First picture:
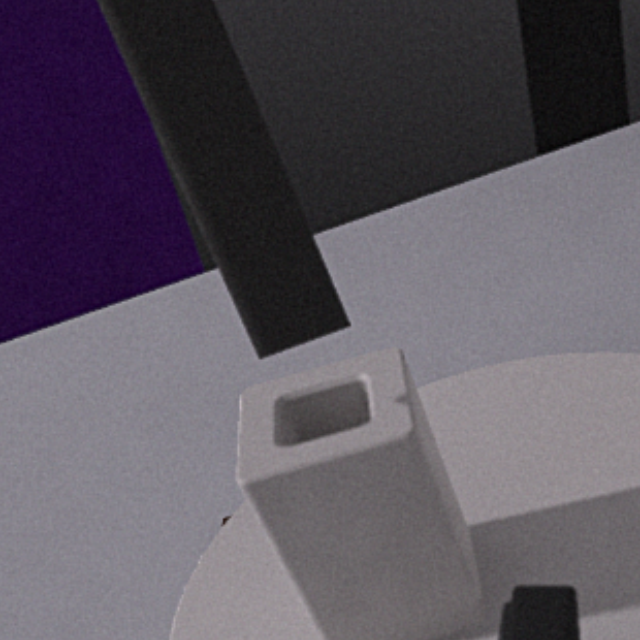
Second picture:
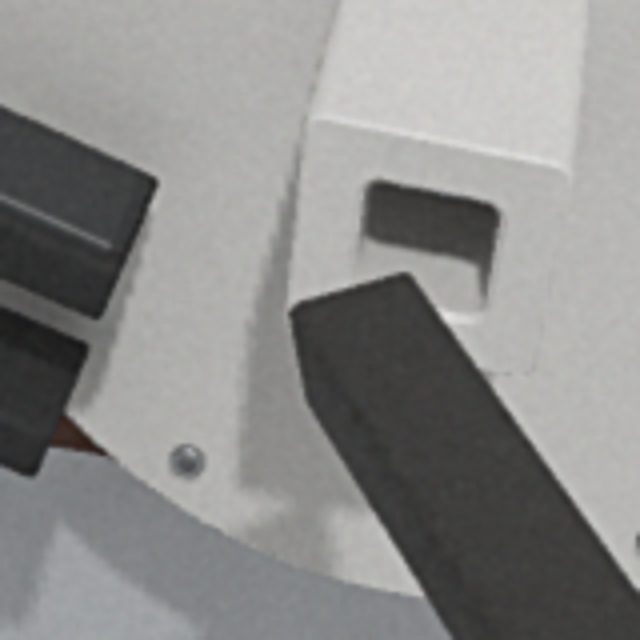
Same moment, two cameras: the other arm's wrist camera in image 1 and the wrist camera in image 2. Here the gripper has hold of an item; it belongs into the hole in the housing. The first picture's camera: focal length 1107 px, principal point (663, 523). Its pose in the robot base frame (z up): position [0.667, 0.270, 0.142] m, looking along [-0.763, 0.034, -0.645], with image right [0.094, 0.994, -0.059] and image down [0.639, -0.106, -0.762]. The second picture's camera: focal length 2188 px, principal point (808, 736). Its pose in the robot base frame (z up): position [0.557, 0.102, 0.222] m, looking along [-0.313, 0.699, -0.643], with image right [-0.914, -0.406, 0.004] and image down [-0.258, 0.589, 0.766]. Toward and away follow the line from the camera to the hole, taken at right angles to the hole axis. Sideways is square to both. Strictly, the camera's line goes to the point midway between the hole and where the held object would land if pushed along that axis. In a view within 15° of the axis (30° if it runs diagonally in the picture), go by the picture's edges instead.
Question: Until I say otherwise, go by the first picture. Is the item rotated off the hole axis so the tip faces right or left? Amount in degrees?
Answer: 0 deg
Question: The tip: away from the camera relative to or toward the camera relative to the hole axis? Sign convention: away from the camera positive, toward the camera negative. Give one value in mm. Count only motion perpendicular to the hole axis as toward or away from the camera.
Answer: -5
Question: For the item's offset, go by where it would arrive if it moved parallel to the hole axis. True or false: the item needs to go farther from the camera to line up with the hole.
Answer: True
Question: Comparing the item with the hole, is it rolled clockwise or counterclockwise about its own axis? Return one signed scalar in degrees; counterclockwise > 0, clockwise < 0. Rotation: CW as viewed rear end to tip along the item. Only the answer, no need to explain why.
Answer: 14
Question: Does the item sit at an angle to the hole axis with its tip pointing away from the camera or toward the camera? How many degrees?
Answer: toward, 27 deg
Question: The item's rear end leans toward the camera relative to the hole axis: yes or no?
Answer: no
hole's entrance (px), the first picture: (323, 409)
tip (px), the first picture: (304, 343)
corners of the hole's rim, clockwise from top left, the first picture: (278, 397), (364, 373), (370, 421), (278, 447)
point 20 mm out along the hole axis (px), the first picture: (266, 280)
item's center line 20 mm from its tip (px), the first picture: (236, 187)
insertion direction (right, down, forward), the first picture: [0.15, 0.74, 0.66]
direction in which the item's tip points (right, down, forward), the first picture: [0.33, 0.91, 0.26]
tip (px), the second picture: (359, 341)
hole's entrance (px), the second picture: (425, 253)
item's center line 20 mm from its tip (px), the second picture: (445, 469)
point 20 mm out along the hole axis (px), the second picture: (402, 381)
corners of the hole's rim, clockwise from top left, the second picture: (364, 181), (502, 209), (482, 322), (350, 296)
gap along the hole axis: 13 mm
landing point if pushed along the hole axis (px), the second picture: (376, 263)
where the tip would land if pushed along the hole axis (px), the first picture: (338, 422)
